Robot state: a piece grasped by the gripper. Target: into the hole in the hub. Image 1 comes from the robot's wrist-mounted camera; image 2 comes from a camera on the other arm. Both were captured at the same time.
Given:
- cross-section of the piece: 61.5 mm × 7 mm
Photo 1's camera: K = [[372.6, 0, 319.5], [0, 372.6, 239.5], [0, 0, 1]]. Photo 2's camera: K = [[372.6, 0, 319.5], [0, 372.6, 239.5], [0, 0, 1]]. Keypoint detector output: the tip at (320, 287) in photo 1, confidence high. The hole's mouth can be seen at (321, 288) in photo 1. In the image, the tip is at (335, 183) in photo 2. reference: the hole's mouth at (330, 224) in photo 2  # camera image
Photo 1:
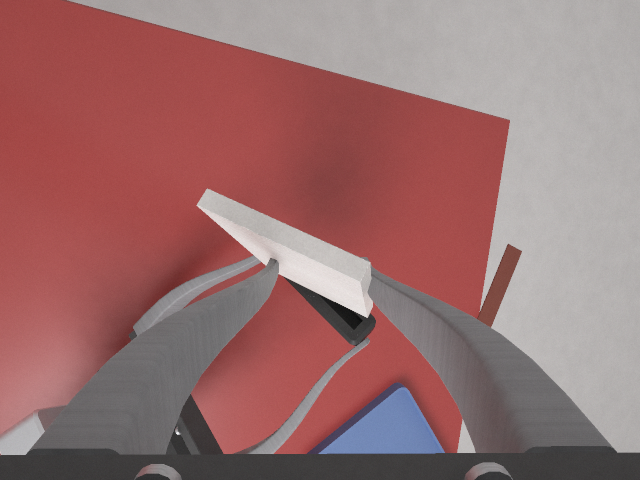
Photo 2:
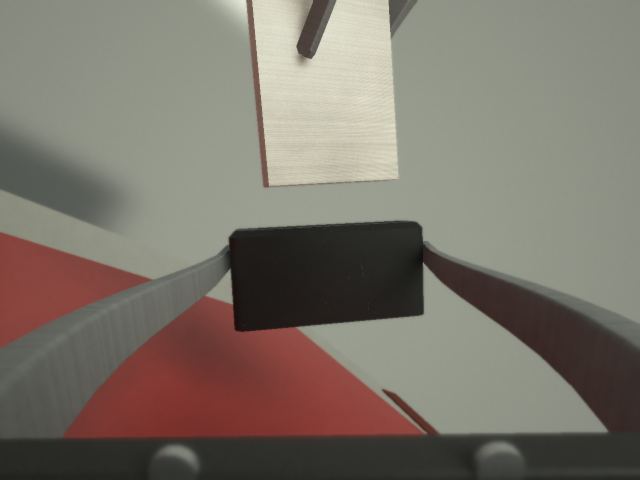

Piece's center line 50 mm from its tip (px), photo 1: (304, 266)
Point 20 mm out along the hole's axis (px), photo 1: (317, 283)
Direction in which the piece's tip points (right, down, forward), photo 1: [0.14, 0.31, 0.94]
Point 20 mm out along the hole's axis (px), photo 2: (328, 177)
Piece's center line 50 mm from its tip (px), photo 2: (326, 60)
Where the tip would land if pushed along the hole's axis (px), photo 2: (337, 224)
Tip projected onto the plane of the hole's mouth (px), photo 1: (323, 292)

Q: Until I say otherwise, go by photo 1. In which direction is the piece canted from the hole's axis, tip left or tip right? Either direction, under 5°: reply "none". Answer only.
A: none

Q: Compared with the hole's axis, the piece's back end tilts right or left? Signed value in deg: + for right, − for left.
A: -1

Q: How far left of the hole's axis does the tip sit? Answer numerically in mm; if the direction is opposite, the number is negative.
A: -1.5

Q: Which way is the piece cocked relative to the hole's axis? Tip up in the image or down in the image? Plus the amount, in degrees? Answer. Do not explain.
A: Down, 1°

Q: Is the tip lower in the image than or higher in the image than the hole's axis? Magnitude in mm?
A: Lower, 2.2 mm

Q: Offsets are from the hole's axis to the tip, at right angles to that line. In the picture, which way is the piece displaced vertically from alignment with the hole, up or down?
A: Down

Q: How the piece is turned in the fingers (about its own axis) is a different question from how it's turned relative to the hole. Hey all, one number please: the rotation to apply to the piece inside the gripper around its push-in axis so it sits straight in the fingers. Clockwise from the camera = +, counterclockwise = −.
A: -28°

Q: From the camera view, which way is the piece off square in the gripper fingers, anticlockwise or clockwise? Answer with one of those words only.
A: clockwise

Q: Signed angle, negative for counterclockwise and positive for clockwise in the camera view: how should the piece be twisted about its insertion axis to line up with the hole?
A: 18°

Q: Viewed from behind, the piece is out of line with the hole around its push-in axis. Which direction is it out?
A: Counterclockwise

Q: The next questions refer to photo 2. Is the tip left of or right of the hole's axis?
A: Right

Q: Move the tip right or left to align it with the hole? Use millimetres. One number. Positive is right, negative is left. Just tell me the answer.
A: -2.7
